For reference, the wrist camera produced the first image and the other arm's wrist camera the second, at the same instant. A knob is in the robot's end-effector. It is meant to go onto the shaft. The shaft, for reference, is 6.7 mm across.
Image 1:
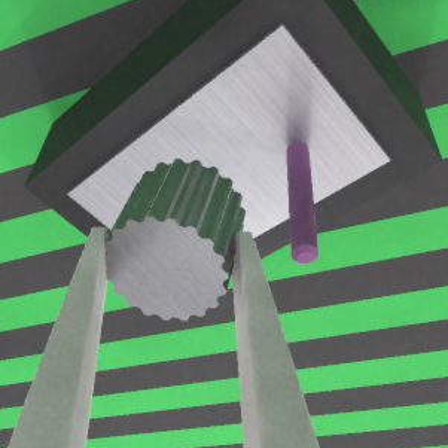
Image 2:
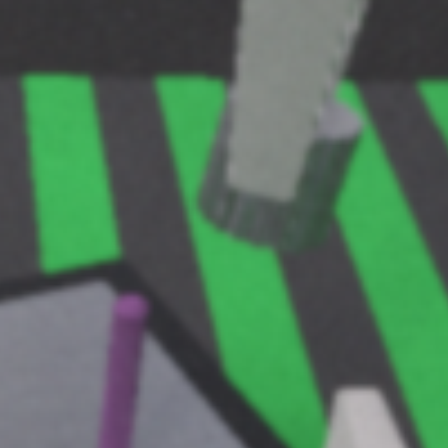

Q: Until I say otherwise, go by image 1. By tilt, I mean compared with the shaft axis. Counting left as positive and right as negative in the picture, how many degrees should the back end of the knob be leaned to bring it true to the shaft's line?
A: -7°
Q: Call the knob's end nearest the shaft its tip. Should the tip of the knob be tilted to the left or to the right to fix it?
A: The tip should be tilted to the left.
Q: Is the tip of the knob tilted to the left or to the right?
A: The tip is tilted to the right.
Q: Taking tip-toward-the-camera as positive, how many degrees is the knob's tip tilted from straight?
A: -7 degrees
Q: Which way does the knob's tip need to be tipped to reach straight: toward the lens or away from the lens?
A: Toward the lens, by 7°.
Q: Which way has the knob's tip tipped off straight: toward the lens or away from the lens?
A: Away from the lens, by 7°.
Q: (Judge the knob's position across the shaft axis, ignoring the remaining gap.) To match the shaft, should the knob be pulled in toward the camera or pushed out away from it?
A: Pushed out
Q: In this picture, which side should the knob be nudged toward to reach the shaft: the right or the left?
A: It should be nudged toward the right.
